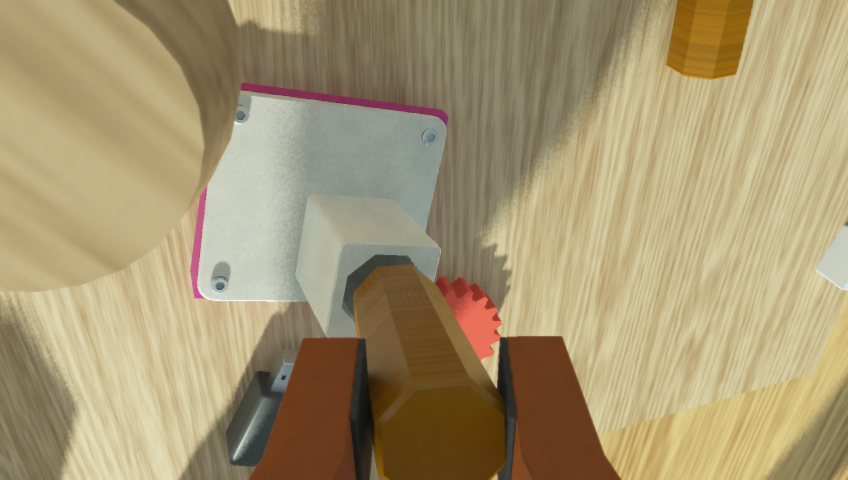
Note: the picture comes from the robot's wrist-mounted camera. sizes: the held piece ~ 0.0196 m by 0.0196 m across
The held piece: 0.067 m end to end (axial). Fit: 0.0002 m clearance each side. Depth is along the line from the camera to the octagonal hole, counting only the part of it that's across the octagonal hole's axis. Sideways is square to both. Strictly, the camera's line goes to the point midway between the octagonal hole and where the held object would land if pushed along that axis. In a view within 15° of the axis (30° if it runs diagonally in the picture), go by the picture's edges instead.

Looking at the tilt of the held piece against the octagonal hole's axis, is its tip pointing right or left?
Right
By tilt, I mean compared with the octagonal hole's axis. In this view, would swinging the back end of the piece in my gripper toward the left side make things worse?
Yes
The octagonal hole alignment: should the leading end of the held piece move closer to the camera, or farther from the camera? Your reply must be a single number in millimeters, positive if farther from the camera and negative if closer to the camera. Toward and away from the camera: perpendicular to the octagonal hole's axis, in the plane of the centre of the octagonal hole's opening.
-0.6
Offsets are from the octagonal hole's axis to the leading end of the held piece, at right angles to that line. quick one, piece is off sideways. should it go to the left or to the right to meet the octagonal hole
to the left
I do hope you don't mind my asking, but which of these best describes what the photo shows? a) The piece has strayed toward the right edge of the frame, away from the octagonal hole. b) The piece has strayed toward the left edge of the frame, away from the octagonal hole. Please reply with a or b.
a
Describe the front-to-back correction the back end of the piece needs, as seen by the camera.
Leaning away from the camera
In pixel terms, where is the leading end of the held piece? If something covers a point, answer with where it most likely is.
[396, 304]
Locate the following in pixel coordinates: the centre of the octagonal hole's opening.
[384, 292]
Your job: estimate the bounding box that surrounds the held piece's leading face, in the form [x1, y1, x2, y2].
[357, 267, 434, 341]
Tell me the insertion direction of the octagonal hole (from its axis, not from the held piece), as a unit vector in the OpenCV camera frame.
[-0.37, -0.40, 0.83]
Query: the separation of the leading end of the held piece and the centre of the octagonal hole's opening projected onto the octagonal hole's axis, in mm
6.2
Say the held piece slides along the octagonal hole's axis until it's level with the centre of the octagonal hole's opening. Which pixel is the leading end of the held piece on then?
[387, 292]
